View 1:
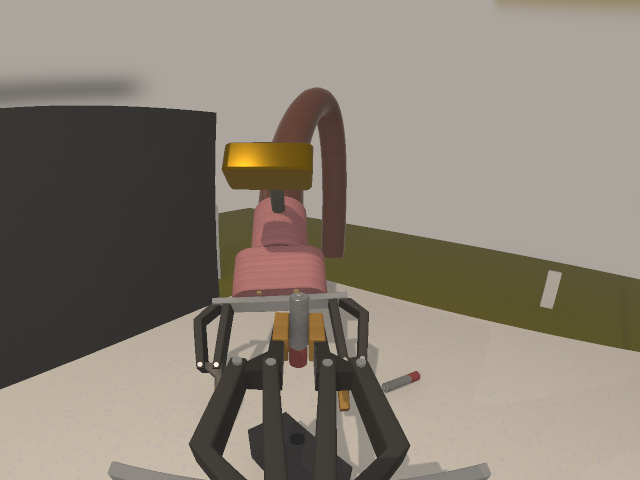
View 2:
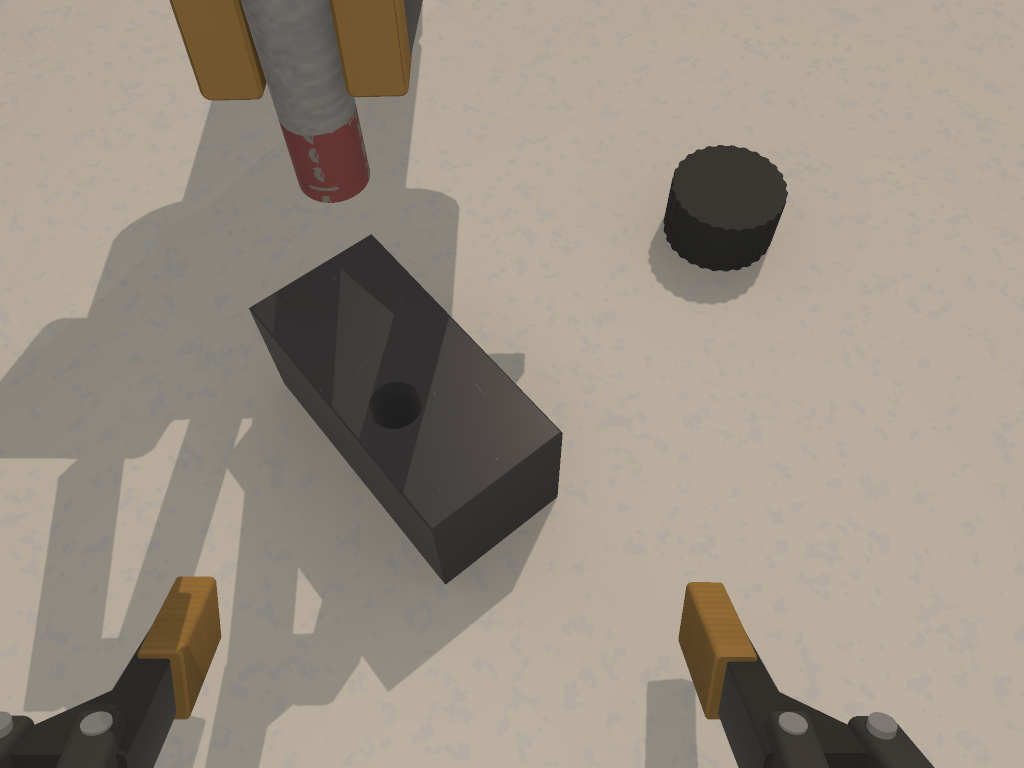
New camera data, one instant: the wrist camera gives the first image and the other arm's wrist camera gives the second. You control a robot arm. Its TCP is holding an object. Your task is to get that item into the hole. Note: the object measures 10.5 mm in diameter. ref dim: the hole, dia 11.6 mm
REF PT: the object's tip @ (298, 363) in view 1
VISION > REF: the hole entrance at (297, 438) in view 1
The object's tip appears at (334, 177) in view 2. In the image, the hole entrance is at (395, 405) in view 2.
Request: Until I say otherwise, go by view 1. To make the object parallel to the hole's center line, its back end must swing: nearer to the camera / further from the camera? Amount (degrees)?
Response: 0°
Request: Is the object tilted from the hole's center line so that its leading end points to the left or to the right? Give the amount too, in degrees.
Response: 0°
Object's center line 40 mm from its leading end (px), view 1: (299, 302)
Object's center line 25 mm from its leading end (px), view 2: (296, 31)
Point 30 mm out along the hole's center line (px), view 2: (374, 326)
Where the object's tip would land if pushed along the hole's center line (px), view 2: (395, 405)
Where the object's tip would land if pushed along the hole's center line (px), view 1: (297, 438)
